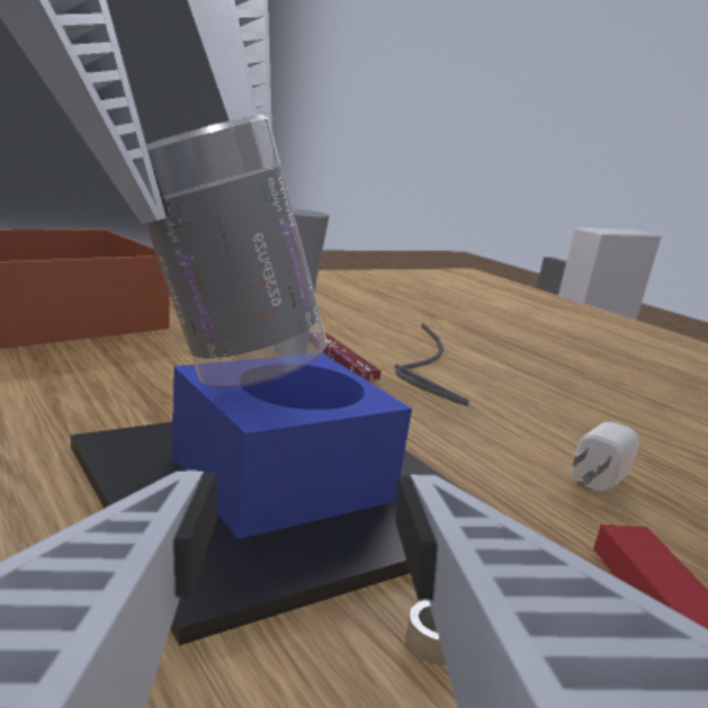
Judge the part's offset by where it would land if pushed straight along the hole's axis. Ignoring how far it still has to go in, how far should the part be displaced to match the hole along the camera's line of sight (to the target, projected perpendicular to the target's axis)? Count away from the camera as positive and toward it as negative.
+20 mm
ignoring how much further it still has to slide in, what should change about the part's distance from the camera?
make it farther
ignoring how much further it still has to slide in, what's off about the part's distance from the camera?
it's too close
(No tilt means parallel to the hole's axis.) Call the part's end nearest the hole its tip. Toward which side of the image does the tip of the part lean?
Right
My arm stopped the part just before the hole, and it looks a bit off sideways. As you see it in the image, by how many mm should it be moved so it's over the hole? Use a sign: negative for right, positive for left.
-18 mm
